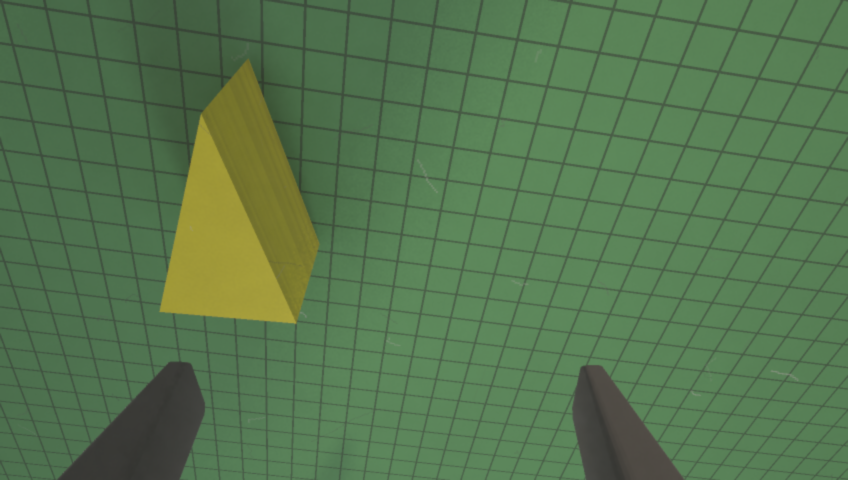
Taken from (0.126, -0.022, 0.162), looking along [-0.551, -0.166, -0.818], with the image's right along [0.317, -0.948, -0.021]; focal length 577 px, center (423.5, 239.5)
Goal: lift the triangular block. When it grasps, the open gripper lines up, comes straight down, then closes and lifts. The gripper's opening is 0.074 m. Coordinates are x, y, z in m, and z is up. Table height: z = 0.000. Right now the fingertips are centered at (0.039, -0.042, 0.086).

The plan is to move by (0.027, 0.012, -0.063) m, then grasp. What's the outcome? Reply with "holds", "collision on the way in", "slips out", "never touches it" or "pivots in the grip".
collision on the way in

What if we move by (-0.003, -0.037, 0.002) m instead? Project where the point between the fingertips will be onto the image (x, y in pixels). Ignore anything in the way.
(552, 444)

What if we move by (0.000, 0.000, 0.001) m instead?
(385, 390)

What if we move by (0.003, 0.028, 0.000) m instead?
(244, 341)
